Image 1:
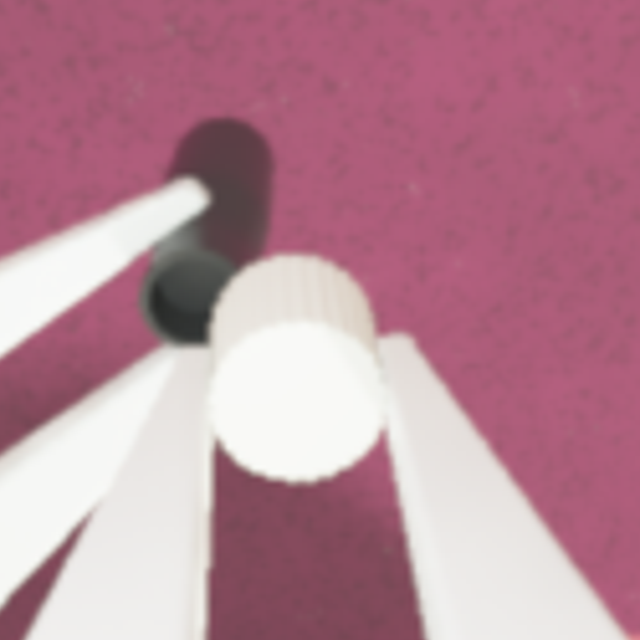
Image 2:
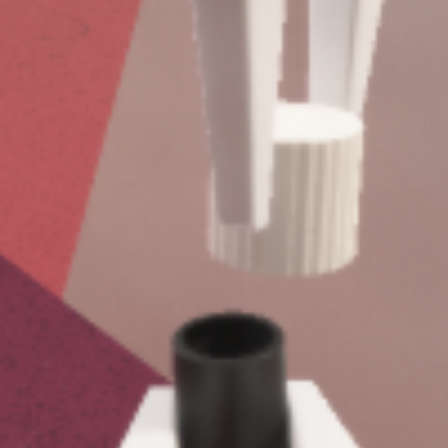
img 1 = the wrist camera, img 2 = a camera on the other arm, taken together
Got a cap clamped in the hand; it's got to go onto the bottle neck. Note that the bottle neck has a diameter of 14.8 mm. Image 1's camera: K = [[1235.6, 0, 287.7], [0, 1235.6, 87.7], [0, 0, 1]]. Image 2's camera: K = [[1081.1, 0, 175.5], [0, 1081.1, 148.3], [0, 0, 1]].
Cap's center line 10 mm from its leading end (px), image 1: [295, 366]
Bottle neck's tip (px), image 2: [227, 335]
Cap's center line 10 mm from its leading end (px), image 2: [284, 177]
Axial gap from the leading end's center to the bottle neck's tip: 0.008 m
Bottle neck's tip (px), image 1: [193, 301]
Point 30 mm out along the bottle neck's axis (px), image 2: [215, 113]
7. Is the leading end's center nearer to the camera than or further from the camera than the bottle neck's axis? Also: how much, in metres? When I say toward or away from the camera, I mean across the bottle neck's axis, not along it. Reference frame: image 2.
0.011 m further
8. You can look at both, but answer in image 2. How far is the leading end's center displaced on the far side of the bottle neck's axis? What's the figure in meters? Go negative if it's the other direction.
0.011
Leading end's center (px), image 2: [280, 247]
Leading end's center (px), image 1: [292, 327]
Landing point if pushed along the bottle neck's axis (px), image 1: [293, 303]
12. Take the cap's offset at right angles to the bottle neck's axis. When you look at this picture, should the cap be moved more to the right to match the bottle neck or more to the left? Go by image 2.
left
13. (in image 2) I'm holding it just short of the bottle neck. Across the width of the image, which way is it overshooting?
To the right.
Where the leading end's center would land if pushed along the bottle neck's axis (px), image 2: [282, 298]
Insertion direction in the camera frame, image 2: [0.06, 0.96, 0.29]
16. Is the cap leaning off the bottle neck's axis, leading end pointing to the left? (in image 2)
Yes
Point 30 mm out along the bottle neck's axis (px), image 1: [168, 409]
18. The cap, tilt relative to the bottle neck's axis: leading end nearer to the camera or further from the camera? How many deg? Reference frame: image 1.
3° nearer
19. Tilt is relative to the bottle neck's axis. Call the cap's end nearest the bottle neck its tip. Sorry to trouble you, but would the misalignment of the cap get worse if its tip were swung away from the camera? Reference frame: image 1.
No
